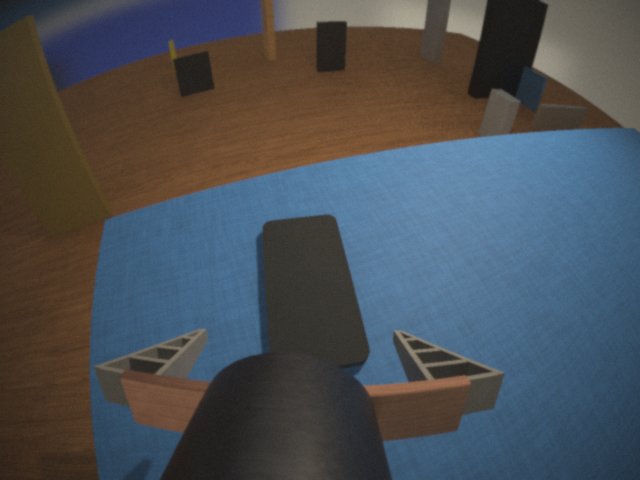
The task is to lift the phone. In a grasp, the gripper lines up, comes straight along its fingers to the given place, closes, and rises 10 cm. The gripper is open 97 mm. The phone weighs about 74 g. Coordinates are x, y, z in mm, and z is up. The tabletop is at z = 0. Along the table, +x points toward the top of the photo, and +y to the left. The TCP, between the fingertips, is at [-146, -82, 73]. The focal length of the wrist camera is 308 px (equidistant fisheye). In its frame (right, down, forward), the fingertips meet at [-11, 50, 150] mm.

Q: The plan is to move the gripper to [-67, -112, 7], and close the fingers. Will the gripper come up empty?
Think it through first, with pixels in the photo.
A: Open fingertips: [284, 280] and [400, 279]
Their height above the table: 7 mm
Way in: a finger hits the phone at [280, 286].
Answer: Yes
